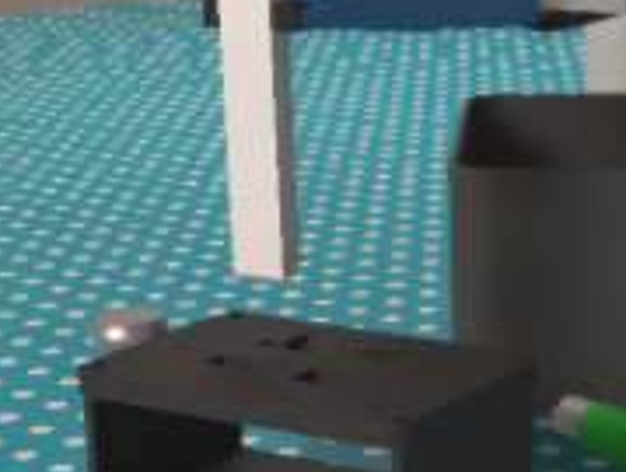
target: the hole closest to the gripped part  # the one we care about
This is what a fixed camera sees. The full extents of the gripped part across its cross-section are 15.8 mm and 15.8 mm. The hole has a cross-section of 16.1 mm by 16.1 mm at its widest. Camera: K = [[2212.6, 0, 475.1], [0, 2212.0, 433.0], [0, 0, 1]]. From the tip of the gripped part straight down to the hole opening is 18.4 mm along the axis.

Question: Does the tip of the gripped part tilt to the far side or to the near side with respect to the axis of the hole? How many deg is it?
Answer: 1° to the far side

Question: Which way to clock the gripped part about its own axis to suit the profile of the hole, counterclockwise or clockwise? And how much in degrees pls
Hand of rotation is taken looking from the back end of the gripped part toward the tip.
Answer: Unclear from this view: somewhere between 5° clockwise and 23° counterclockwise. A closer look or another angle would help.

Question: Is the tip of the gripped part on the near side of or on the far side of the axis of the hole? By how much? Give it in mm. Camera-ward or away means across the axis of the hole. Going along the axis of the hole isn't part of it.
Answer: Can't tell exactly from this view: somewhere between 0.0 mm and 15.0 mm to the far side. I'd look again from closer, or from another side.

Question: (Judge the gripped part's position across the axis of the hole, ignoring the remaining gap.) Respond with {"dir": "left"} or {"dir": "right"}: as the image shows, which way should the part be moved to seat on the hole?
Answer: {"dir": "right"}

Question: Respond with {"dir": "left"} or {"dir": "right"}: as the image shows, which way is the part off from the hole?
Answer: {"dir": "left"}

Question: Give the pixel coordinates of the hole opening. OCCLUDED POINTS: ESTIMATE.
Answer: (298, 340)

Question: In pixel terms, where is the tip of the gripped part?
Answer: (276, 271)

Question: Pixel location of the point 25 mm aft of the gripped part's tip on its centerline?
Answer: (271, 179)

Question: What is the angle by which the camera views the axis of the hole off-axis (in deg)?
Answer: 75

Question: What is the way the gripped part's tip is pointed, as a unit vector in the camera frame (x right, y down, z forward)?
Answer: [0.02, 0.95, 0.32]

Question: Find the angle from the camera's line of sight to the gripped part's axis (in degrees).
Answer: 76

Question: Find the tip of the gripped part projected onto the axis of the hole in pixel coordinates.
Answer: (296, 274)

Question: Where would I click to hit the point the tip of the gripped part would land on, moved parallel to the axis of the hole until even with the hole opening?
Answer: (278, 338)

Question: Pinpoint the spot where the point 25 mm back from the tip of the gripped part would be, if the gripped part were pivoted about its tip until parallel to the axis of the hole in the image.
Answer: (272, 179)
